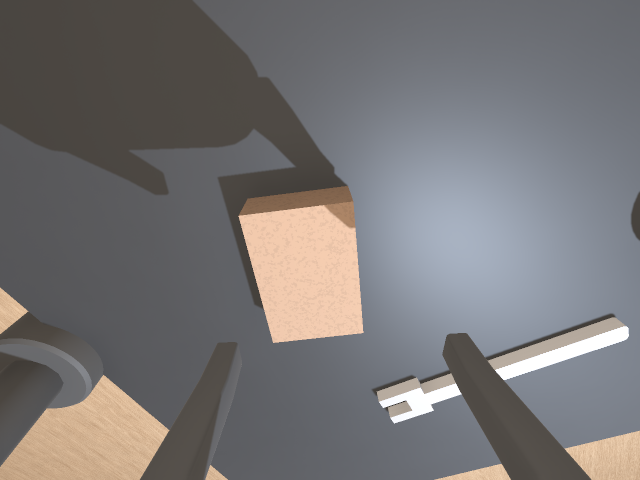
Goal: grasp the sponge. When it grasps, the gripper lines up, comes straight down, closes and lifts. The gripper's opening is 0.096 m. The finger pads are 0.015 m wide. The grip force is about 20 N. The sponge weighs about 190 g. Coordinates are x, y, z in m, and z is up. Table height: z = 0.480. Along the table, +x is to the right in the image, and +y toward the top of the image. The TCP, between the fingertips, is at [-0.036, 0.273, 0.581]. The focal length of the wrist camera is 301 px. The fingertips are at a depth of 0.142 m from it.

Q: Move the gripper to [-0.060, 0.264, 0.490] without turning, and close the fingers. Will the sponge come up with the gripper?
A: Yes.
